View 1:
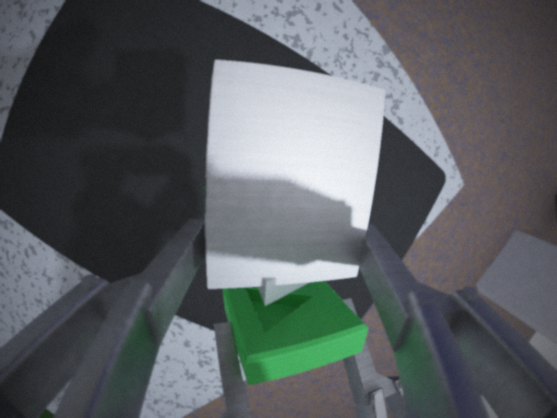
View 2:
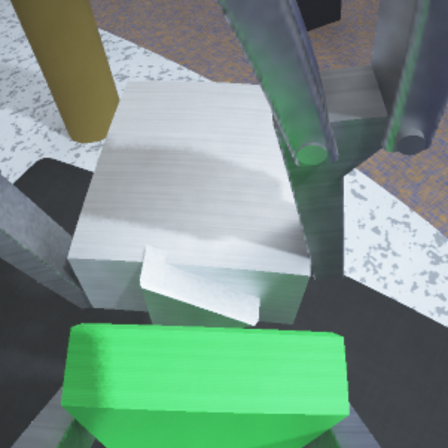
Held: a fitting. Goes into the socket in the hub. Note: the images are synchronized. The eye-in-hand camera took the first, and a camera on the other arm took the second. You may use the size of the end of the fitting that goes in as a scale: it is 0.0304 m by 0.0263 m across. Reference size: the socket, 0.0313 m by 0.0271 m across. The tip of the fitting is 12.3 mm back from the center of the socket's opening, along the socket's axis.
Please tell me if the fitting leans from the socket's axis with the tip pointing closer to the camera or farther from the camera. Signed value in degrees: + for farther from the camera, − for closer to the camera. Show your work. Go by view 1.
If it were straight, the fitting would be seen about 57° from end-on
It's seen about 58° from end-on
Its rear end leans 58 - 57 = 1° farther from the camera, so its tip points closer to the camera
Answer: -1
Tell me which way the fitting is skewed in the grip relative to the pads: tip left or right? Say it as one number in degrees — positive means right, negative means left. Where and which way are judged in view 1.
-3
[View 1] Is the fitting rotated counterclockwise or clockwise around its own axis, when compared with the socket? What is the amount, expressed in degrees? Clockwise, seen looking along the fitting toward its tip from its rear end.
3° clockwise
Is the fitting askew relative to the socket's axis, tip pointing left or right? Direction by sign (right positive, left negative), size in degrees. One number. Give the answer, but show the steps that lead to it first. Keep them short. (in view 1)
Tip at [277, 282]
50 mm back along its center line: [289, 154]
If it were straight, that would be at [278, 154]
The difference has a component of 11.3 px right
At about 2.95 px/mm, that's 11.3 / 2.95 = 3.8 mm
Its rear end leans asin(3.8 / 50) = 4° that way, so its tip points left
Answer: -4
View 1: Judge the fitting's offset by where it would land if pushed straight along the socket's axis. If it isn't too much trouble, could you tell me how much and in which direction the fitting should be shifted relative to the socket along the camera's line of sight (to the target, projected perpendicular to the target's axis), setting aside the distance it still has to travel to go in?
2.2 mm away from the camera
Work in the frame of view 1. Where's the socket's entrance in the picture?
[274, 303]
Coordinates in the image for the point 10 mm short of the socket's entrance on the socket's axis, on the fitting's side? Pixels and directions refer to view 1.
[274, 284]
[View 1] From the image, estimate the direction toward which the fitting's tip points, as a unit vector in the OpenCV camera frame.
[-0.08, 0.96, 0.28]
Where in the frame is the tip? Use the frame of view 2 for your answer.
[184, 319]
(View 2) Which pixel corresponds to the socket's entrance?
[181, 371]
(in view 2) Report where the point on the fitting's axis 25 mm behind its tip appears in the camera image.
[196, 234]
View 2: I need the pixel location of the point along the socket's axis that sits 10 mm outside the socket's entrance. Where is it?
[183, 332]
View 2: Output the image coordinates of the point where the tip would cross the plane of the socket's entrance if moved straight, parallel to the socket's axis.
[182, 368]
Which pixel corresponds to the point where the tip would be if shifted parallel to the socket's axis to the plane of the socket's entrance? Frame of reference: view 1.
[276, 306]
